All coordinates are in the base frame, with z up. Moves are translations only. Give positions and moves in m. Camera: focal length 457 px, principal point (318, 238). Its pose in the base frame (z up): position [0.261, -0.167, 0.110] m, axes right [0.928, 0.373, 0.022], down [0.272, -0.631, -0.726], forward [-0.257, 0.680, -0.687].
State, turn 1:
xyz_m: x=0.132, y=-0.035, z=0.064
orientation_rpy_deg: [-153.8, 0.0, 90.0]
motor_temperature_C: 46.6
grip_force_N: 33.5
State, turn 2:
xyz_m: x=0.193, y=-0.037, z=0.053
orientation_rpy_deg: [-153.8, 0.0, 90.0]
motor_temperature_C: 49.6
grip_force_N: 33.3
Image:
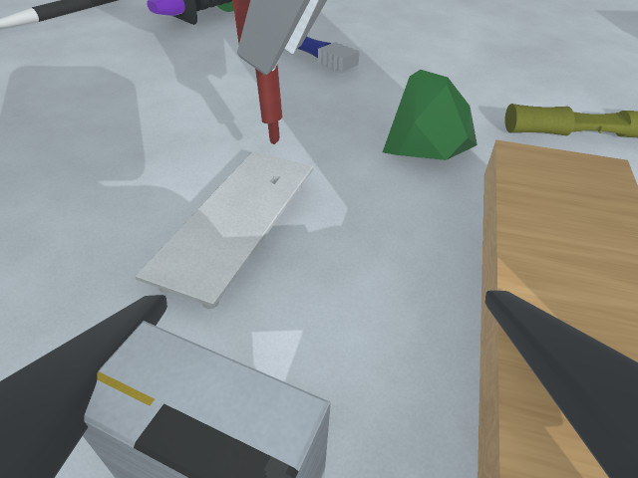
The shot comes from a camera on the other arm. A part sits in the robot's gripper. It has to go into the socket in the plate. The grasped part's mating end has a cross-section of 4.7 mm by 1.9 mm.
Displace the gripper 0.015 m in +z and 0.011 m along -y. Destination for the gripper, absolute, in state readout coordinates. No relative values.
x=0.193, y=-0.048, z=0.068

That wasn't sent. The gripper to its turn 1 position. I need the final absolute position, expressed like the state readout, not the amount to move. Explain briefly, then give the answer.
Now at x=0.193, y=-0.037, z=0.053
Move by x=-0.061, y=0.002, z=0.011
x: 0.193 - 0.061 = 0.132
y: -0.037 + 0.002 = -0.035
z: 0.053 + 0.011 = 0.064
Answer: x=0.132, y=-0.035, z=0.064

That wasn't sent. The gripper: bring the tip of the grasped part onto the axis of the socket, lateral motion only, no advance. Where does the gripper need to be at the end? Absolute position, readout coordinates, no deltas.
x=0.193, y=-0.039, z=0.053
